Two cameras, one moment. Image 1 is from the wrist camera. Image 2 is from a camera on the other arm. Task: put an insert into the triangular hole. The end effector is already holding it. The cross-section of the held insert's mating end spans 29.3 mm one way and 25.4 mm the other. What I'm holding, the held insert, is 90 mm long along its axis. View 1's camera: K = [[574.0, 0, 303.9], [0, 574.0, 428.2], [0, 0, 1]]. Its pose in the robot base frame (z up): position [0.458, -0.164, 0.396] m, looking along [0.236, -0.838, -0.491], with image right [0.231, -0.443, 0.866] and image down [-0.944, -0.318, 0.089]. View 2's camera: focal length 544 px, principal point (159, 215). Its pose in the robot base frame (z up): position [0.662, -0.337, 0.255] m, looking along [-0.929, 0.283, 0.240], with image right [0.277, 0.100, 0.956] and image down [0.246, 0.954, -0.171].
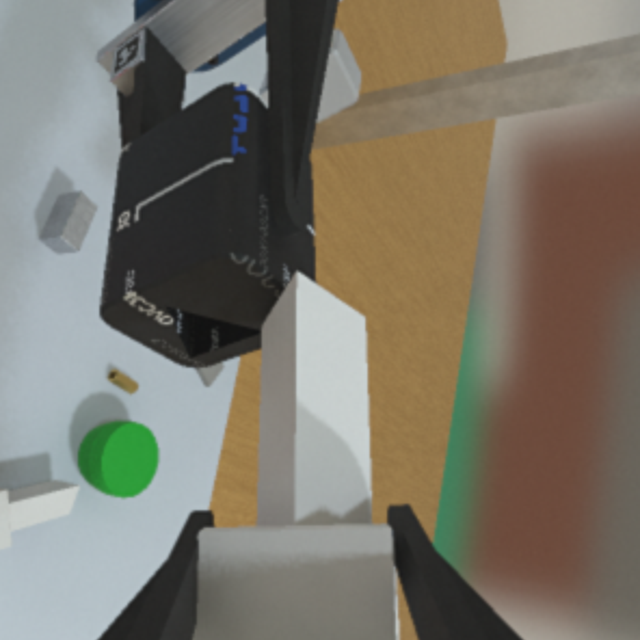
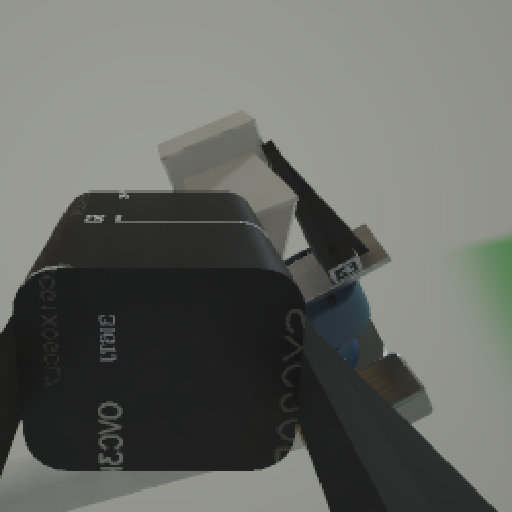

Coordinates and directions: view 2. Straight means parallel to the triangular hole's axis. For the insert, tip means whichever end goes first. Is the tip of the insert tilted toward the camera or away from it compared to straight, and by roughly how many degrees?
Away from the camera, 3°

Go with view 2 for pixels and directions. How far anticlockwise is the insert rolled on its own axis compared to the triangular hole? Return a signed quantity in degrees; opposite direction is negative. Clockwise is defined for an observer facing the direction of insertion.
-22

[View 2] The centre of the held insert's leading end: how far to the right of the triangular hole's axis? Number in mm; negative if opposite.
33.3

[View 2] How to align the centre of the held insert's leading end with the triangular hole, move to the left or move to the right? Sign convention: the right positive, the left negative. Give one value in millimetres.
-33.3

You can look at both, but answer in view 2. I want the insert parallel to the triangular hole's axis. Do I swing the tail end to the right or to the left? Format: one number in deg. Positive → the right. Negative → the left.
2

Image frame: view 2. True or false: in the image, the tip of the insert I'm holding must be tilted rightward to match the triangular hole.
False
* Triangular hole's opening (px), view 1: (207, 333)
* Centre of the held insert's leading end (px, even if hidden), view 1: (308, 302)
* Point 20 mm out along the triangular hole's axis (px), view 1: (204, 395)
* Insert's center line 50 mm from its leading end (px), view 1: (308, 486)
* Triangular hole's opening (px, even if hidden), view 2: (142, 248)
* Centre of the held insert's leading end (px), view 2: (260, 242)
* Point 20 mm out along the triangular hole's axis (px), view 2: (144, 226)
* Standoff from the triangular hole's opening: 1.0 mm
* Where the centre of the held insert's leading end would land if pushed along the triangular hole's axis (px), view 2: (260, 243)
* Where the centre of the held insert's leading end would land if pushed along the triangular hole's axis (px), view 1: (308, 299)

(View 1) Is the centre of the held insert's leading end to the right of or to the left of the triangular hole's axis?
Right

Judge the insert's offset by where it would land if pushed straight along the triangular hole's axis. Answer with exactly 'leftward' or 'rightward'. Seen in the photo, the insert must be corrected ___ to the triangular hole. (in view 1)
leftward
